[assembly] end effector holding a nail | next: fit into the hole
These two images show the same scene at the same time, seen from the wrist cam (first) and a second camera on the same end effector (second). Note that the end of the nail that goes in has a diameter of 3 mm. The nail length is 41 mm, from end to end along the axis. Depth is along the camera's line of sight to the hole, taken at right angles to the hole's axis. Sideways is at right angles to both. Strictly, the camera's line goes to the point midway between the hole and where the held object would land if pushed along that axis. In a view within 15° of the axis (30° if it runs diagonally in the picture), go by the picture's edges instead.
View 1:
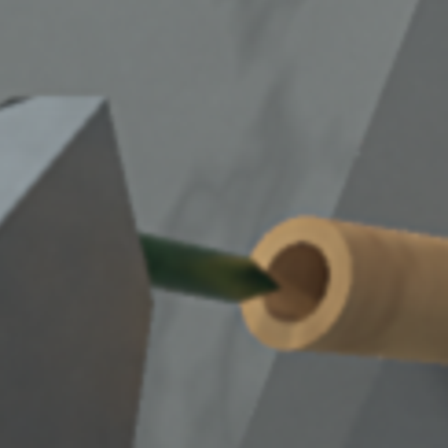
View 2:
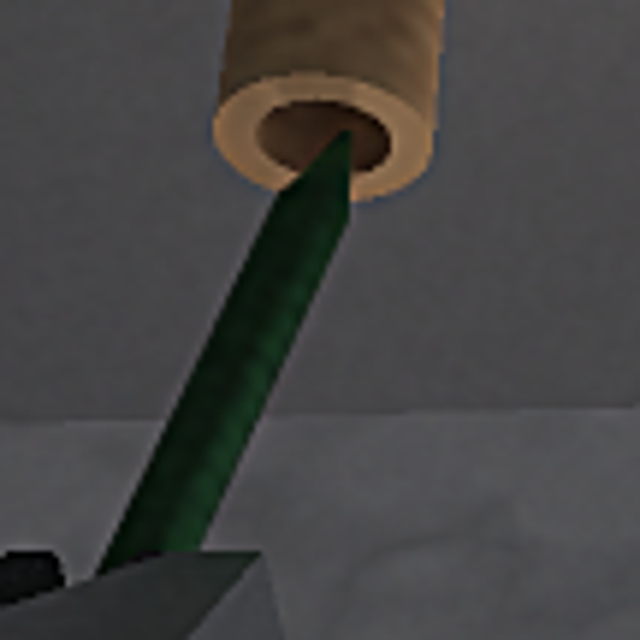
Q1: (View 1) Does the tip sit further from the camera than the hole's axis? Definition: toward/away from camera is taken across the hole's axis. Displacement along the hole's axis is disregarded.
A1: yes
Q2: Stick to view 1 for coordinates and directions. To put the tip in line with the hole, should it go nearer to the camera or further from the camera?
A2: nearer
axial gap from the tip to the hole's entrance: 0.2 mm
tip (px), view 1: (277, 287)
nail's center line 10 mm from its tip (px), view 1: (185, 268)
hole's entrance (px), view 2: (324, 139)
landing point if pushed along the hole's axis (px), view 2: (348, 129)
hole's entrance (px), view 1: (295, 282)
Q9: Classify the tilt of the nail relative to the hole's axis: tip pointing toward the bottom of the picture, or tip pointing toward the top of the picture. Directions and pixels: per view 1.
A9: down
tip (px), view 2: (347, 133)
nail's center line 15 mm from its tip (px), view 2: (219, 408)
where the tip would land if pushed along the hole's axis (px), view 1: (280, 288)
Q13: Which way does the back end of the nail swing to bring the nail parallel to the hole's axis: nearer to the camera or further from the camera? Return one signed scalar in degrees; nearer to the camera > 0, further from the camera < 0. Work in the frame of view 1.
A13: -15.5
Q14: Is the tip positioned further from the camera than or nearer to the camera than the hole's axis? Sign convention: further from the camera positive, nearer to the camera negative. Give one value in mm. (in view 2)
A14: -0.8
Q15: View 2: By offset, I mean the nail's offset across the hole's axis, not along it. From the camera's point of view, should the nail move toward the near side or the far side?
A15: Toward the far side.
